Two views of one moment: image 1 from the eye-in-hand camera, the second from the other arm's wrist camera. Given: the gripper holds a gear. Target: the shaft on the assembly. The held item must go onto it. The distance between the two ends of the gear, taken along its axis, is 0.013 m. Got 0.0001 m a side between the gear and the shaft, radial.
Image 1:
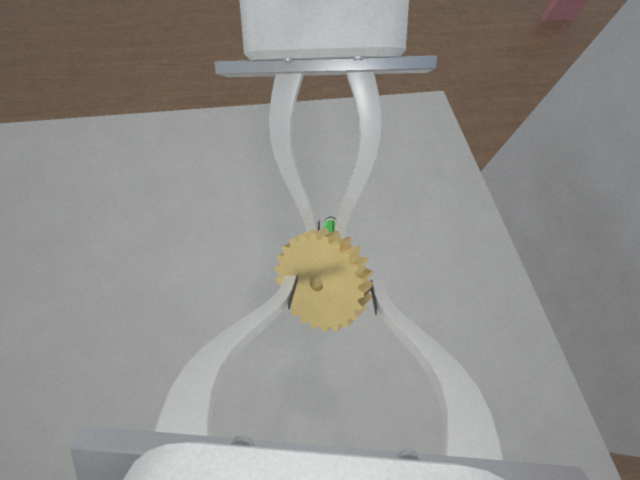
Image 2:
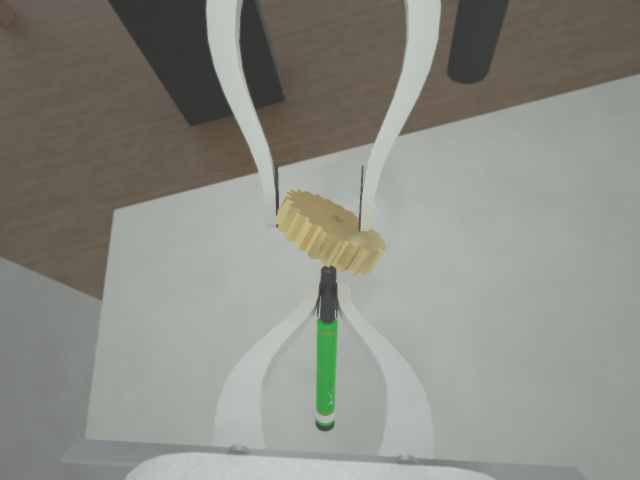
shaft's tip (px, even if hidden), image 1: x=325, y=266
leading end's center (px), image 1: x=328, y=275
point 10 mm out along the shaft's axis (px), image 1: x=324, y=272
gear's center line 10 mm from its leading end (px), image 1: x=319, y=282
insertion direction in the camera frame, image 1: [0.06, -0.29, 0.95]
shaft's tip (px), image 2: x=328, y=267
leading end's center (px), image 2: x=324, y=240
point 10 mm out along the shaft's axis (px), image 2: x=329, y=249
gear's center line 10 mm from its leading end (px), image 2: x=334, y=224
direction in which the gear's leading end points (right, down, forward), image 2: [-0.46, 0.82, 0.34]
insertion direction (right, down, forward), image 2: [-0.01, 0.94, 0.35]
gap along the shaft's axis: 0.0144 m
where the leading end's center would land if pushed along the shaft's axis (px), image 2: x=324, y=267
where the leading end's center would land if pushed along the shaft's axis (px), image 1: x=329, y=266
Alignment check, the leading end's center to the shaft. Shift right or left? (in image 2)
right
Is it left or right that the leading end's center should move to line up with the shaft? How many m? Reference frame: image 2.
right, 0.0023 m
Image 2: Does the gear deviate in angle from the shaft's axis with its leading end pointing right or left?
left
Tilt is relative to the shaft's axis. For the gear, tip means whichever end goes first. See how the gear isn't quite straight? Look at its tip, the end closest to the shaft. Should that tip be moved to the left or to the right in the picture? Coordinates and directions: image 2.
Right
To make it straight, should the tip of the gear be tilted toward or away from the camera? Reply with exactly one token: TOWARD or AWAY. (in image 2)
TOWARD
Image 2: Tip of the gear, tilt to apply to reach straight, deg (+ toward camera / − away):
2°
